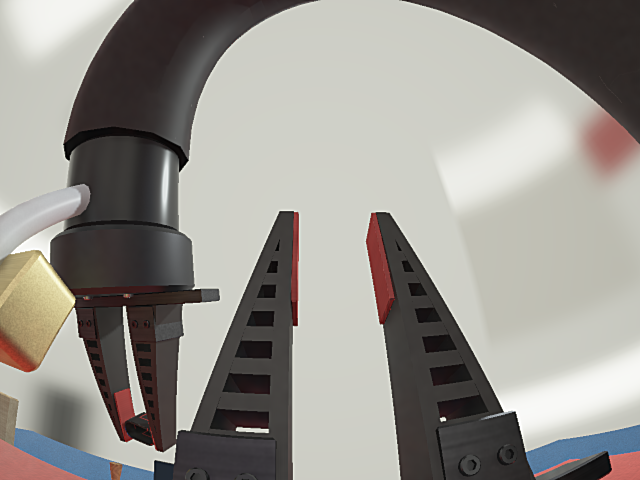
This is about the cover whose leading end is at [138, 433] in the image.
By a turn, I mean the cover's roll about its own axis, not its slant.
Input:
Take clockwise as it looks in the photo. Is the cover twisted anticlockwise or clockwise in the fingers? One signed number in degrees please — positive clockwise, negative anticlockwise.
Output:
9
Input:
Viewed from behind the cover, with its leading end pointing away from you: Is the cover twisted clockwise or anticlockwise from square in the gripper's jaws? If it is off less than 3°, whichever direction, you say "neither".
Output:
Anticlockwise
